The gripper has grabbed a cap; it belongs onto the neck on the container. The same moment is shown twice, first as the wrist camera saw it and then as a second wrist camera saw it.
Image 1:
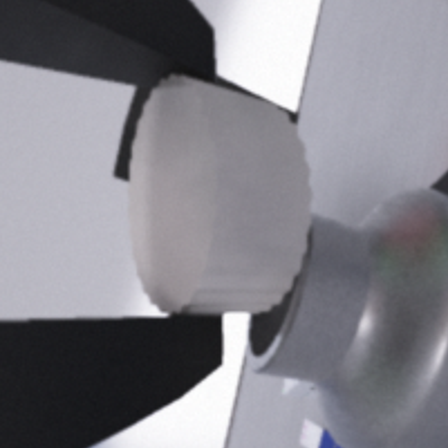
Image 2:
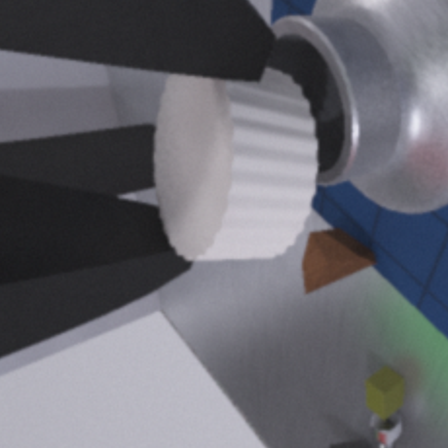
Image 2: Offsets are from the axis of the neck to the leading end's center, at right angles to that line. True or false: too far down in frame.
True

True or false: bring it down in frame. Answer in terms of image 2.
False

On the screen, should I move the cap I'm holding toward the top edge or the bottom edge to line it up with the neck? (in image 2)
top

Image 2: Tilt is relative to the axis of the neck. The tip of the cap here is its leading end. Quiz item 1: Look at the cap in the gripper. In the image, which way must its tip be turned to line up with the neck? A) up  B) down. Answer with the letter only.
A

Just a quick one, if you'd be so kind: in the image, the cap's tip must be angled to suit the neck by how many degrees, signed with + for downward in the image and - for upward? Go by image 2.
-20°

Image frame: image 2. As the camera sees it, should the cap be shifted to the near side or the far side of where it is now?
the near side

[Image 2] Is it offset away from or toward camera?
Away
